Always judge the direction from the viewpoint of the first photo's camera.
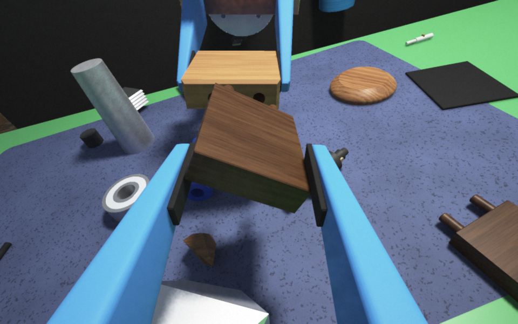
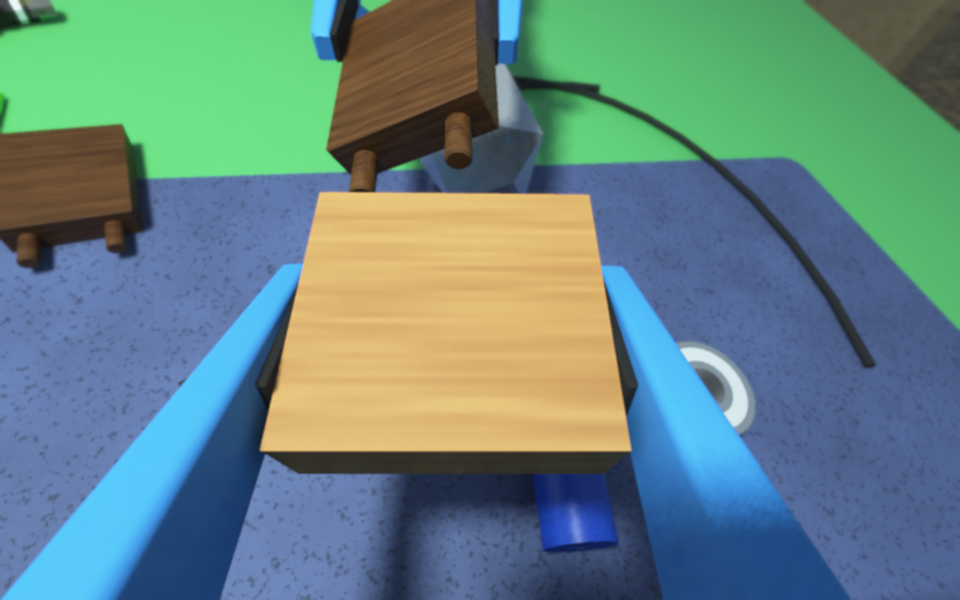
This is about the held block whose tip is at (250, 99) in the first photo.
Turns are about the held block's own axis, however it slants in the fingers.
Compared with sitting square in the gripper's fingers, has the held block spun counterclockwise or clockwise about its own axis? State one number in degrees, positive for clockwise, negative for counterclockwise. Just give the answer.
25
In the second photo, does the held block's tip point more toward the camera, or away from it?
Toward
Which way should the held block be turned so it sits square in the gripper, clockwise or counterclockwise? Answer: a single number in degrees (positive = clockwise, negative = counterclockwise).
-25
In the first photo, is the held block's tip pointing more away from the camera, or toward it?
Away
